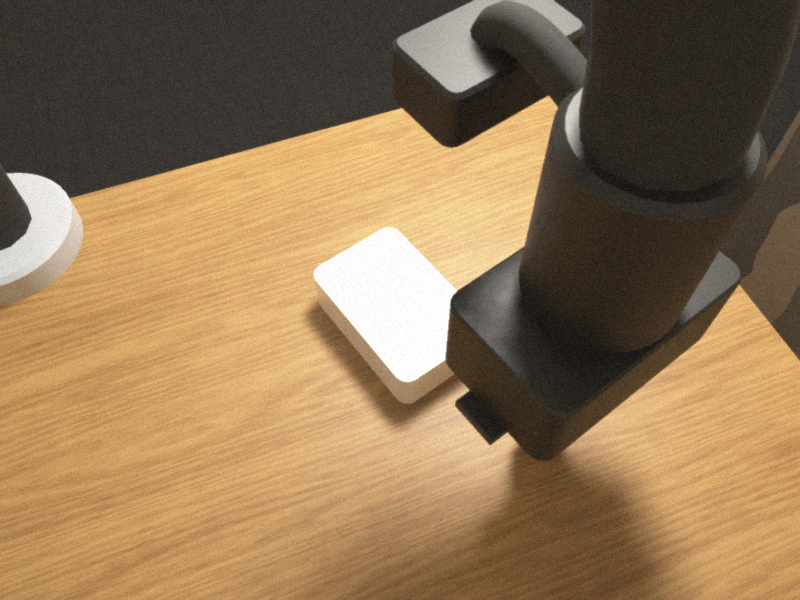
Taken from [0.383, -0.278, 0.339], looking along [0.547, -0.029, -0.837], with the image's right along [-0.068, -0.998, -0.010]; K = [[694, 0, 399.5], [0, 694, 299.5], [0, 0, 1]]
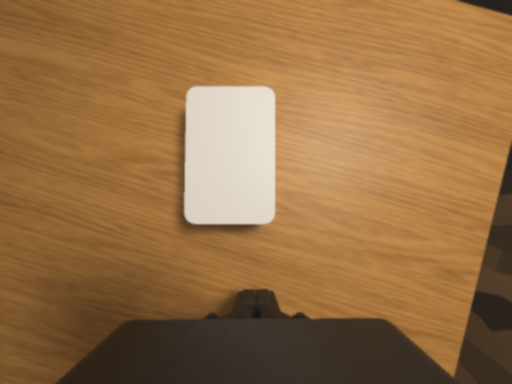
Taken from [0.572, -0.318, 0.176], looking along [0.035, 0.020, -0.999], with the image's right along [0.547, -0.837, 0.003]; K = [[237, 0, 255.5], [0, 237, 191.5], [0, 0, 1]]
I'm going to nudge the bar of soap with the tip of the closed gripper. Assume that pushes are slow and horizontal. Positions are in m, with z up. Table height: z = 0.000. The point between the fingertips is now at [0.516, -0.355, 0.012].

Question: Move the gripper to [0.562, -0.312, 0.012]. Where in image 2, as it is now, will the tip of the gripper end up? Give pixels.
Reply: [240, 209]

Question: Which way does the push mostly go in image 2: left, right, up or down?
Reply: up

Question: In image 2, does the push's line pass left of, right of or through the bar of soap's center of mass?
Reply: Through it

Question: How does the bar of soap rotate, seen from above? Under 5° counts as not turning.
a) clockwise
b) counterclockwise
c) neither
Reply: c
